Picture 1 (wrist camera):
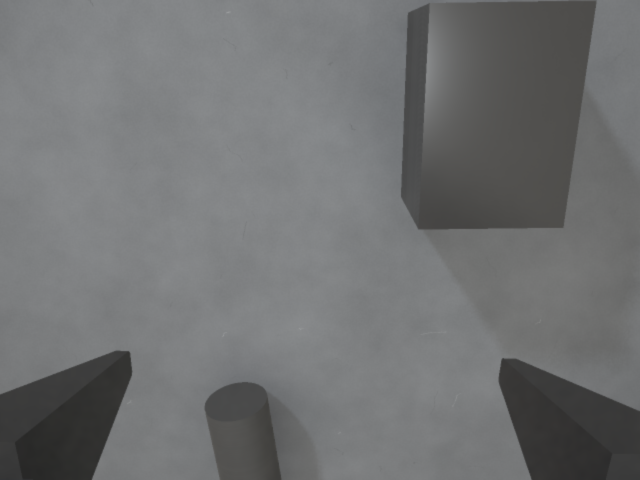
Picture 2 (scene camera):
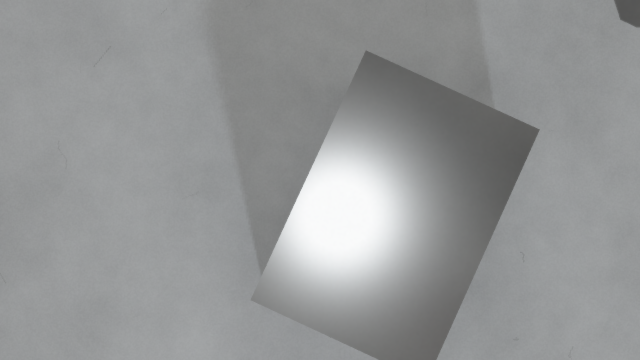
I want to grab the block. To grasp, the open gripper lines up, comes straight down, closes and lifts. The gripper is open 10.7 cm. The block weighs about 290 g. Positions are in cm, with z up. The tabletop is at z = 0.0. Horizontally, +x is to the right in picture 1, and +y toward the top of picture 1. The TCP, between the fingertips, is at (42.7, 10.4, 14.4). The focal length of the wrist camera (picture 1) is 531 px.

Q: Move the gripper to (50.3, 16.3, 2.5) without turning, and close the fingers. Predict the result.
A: It's held firmly, and lifts cleanly.
